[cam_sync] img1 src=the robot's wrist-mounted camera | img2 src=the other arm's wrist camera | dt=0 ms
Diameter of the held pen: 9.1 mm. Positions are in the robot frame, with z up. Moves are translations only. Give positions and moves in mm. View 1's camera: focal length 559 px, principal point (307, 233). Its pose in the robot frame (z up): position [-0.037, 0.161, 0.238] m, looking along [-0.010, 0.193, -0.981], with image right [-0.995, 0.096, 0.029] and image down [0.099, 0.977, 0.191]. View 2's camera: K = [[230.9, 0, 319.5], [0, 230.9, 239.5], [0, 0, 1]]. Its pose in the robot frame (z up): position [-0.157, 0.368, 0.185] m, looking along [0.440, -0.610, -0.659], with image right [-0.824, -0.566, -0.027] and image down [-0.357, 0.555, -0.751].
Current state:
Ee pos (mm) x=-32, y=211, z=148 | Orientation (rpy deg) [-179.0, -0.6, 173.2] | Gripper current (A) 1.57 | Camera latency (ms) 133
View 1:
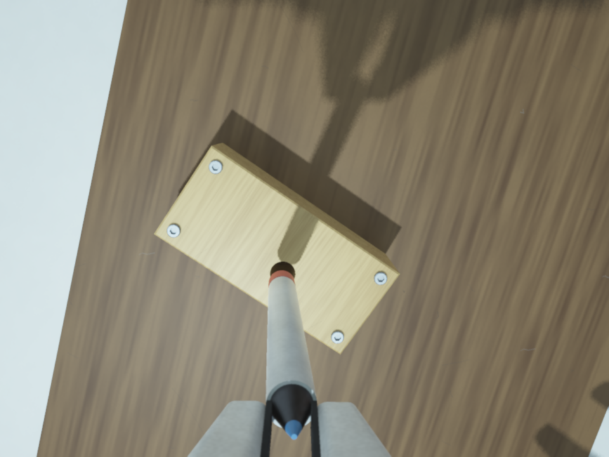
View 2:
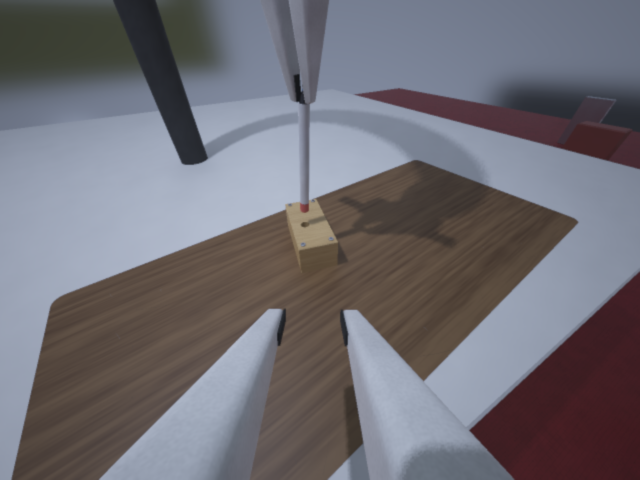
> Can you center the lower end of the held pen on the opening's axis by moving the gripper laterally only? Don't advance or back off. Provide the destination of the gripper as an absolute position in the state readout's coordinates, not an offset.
x=-32, y=212, z=148
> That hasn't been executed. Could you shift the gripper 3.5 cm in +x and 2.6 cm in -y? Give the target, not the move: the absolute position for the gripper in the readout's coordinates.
x=3, y=185, z=148
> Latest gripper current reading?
1.57 A
